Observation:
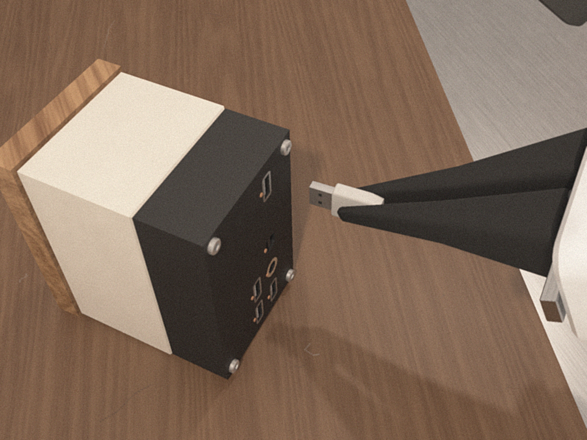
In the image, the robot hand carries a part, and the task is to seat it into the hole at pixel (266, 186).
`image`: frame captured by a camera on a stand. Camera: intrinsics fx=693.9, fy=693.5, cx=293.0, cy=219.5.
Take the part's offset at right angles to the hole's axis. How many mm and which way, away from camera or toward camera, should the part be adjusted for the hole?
39.4 mm toward the camera.
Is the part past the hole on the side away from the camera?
Yes
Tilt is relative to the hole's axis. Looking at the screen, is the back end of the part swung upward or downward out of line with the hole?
upward
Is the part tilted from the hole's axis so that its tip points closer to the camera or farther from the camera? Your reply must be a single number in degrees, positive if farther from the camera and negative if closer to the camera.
-2
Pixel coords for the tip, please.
[310, 192]
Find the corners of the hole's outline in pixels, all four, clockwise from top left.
[268, 173], [270, 192], [264, 200], [263, 180]
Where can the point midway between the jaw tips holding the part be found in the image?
[345, 204]
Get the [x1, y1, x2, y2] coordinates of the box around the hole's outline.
[263, 173, 270, 200]
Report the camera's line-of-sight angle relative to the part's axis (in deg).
75°
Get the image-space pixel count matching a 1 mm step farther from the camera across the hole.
0.8
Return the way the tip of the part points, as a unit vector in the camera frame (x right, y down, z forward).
[-0.92, -0.29, 0.27]
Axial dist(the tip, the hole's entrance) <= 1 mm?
no
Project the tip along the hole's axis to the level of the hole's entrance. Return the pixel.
[297, 187]
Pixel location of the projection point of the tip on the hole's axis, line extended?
[281, 192]
